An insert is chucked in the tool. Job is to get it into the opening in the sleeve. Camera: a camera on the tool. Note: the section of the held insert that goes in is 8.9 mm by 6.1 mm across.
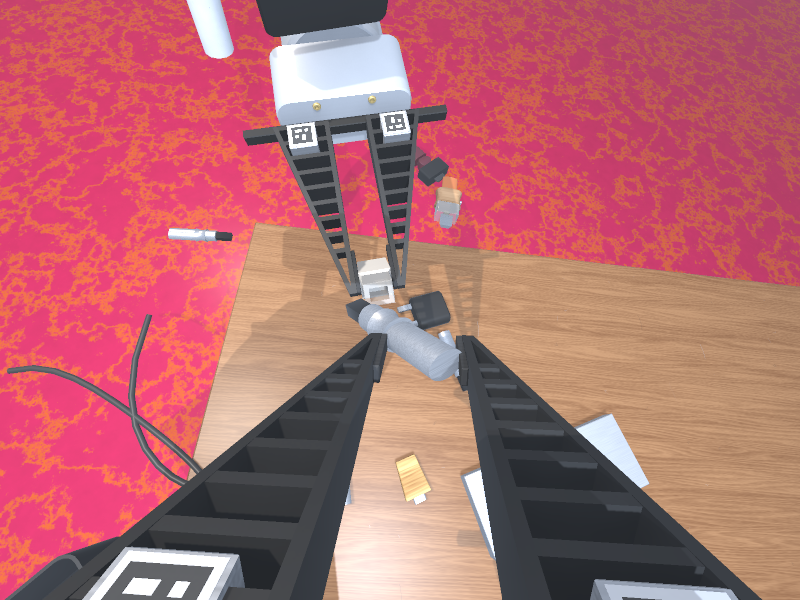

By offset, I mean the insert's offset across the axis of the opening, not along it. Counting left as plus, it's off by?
13.5 mm
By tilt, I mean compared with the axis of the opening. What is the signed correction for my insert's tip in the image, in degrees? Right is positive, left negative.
25°
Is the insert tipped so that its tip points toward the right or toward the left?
Its tip points toward the left.
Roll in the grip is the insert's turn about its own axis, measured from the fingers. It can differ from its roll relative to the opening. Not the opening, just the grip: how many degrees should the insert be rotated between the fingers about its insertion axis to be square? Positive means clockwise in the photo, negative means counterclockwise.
11°
